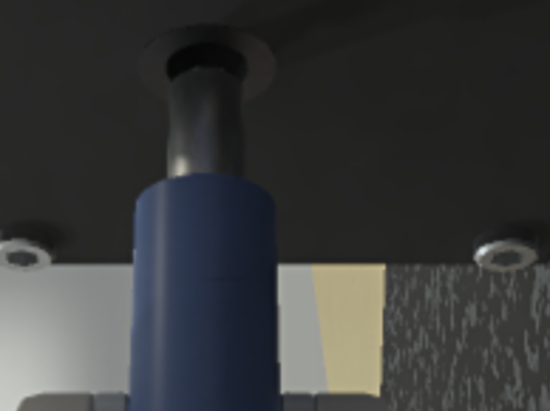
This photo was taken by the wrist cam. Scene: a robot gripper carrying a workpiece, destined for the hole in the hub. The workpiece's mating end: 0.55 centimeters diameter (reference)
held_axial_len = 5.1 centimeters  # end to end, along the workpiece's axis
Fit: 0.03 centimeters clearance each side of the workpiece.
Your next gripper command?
It's lined up and straight, so guide it straight in.
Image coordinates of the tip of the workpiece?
(206, 81)
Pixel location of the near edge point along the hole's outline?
(207, 42)
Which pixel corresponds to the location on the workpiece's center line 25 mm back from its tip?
(204, 397)
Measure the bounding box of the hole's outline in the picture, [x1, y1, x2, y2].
[165, 42, 248, 92]
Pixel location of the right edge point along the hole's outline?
(248, 68)
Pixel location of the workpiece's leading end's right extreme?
(232, 81)
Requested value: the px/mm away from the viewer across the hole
8.1
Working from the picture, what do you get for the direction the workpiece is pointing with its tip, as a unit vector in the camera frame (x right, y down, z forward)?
[0.01, -0.87, 0.49]
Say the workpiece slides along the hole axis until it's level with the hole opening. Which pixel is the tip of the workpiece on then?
(206, 68)
